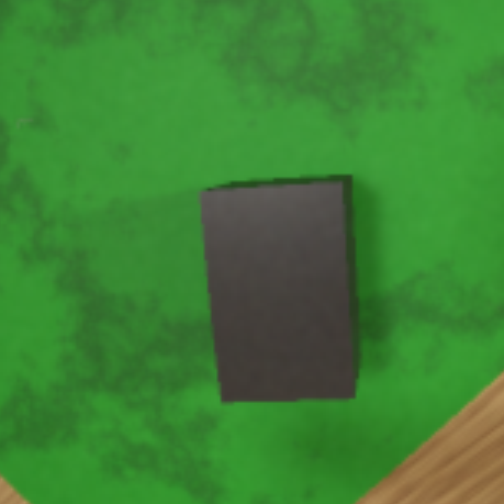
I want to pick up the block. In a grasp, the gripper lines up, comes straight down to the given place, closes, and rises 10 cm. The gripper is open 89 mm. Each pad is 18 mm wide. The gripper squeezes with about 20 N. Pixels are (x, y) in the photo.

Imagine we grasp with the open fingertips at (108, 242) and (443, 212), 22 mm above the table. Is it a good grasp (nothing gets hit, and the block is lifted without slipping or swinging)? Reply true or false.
true
